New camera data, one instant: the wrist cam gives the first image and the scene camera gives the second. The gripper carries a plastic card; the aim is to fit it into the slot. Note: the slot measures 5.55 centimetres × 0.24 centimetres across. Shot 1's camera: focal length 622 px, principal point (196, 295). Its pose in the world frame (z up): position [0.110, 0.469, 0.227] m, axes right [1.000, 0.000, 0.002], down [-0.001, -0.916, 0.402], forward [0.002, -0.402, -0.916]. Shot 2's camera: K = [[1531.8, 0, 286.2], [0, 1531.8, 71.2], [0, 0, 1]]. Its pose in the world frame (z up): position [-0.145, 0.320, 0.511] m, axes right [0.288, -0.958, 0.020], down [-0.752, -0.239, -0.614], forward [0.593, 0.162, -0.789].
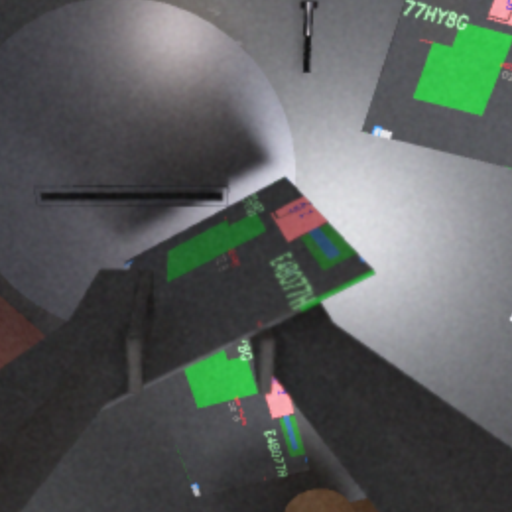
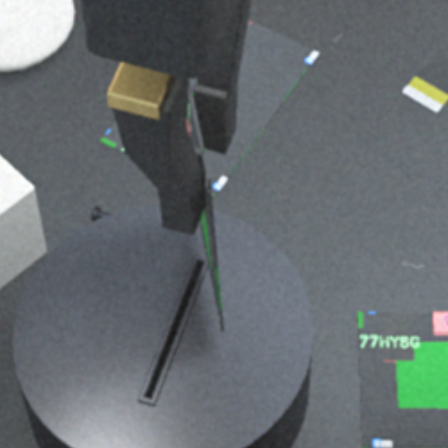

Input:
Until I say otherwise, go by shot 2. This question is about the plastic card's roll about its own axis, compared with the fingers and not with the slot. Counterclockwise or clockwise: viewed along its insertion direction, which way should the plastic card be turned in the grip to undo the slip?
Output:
It should be turned clockwise in the grip.

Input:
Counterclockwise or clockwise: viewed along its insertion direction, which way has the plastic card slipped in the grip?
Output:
It has slipped counterclockwise in the grip.

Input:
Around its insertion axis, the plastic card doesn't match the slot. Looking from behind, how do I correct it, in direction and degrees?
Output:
Clockwise by 28°

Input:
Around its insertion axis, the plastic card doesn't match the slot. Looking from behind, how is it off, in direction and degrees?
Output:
Counter-clockwise by 28°

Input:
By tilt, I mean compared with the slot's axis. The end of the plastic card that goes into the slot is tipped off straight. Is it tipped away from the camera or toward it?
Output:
toward

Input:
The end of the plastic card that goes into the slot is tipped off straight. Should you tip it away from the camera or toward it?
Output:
away

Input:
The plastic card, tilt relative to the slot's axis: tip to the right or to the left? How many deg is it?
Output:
2 degrees right

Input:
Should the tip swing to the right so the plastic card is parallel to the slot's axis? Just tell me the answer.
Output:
no

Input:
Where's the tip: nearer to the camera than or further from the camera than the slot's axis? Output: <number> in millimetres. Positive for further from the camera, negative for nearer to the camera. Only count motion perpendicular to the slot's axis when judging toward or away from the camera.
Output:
18.6

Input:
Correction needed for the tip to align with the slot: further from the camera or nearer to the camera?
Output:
nearer
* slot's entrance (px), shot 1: (131, 196)
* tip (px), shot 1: (204, 220)
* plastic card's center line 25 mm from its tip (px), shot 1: (208, 244)
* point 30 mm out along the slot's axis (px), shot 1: (121, 226)
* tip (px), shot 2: (209, 265)
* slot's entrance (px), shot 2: (175, 326)
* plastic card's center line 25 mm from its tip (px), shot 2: (205, 224)
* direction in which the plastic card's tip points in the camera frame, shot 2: [0.02, 0.65, 0.76]
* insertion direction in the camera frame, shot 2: [-0.02, 0.61, 0.79]
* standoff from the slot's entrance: 8.0 mm
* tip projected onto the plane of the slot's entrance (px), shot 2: (209, 276)
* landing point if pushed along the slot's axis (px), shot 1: (204, 212)

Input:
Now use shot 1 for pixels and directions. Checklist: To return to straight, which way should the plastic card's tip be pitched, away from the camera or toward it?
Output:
The tip should be pitched 3° toward the camera.
